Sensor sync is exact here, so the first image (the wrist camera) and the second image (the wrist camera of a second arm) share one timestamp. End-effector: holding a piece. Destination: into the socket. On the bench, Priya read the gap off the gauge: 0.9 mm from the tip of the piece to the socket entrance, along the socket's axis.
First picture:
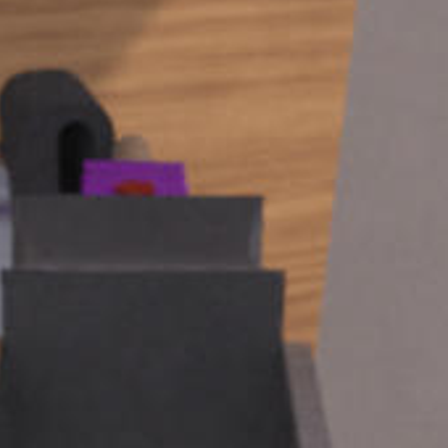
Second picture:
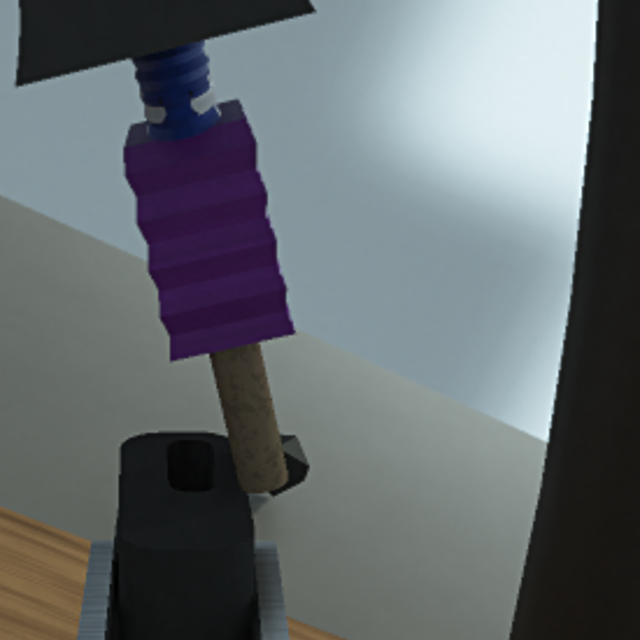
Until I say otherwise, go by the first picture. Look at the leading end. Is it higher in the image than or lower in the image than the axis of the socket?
lower
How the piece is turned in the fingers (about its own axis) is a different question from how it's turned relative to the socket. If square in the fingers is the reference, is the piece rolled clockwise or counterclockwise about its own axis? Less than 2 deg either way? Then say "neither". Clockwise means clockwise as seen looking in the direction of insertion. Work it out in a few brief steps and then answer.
Across its leading end, its midline runs from [114, 184] to [149, 184]
Square in the fingers, that would run from [114, 184] to [149, 184]
So it's rolled about 0°
=> neither
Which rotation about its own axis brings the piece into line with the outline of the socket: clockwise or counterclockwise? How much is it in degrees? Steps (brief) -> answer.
Across its leading end, its midline runs from [114, 184] to [149, 184]
Matched to the socket, that would run from [114, 185] to [149, 184]
So it's rolled about 2° clockwise
=> counterclockwise, 2 deg
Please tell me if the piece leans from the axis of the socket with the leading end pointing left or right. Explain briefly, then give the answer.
Leading end at [131, 184]
50 mm back along its center line: [135, 282]
If it were straight, that would be at [202, 280]
The difference has a component of 64.7 px left
At about 5.74 px/mm, that's 64.7 / 5.74 = 11.3 mm
Its back end leans asin(11.3 / 50) = 13° that way, so its leading end points right
=> right
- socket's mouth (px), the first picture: [76, 174]
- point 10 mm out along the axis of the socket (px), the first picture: [87, 190]
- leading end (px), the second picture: [261, 465]
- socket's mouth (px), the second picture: [191, 464]
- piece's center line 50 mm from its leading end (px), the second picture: [191, 152]
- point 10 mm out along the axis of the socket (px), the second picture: [191, 405]
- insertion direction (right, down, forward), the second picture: [0.01, 0.93, 0.38]
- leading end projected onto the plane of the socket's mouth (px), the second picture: [261, 471]
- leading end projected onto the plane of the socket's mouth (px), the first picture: [130, 183]
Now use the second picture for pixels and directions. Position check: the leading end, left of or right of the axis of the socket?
right
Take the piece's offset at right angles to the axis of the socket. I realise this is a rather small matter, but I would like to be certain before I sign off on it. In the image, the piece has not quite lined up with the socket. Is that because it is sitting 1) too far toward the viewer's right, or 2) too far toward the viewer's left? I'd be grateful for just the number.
1
